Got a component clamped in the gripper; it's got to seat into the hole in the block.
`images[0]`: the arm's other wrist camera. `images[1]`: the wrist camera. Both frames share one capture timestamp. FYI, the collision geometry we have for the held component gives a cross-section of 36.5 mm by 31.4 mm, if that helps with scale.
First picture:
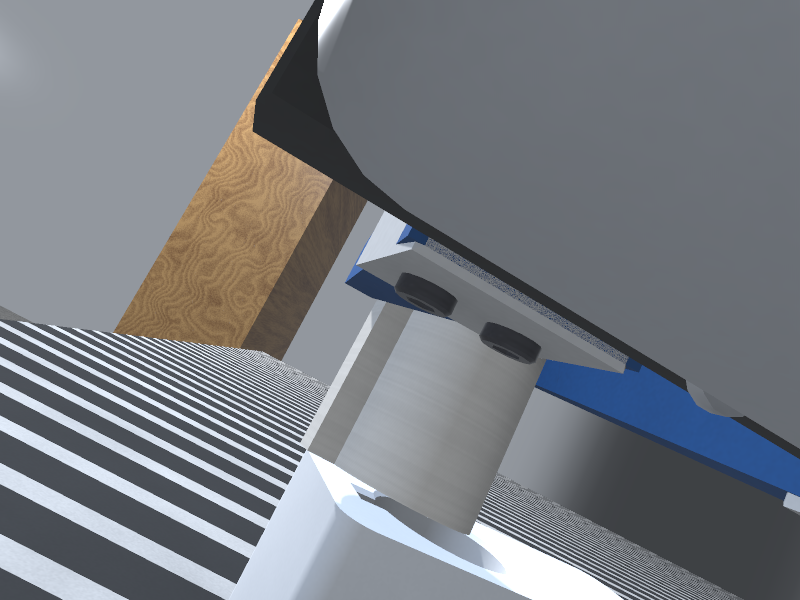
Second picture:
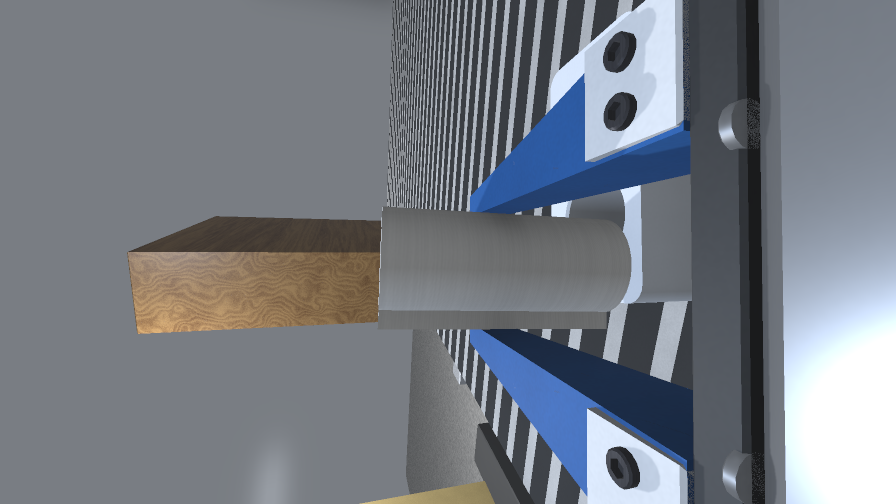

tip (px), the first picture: (395, 493)
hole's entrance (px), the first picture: (441, 529)
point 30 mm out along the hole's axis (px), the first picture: (499, 404)
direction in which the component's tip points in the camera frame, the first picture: [-0.45, 0.86, -0.24]
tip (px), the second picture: (600, 265)
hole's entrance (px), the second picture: (591, 217)
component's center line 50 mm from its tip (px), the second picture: (457, 260)
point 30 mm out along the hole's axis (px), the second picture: (518, 215)
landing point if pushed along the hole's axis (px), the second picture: (611, 265)
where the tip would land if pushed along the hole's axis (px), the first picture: (385, 515)
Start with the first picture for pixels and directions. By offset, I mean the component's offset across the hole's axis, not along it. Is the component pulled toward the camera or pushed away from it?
pulled
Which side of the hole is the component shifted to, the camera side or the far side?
The camera side, 17 mm.
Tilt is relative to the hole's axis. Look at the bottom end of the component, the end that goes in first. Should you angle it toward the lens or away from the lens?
away
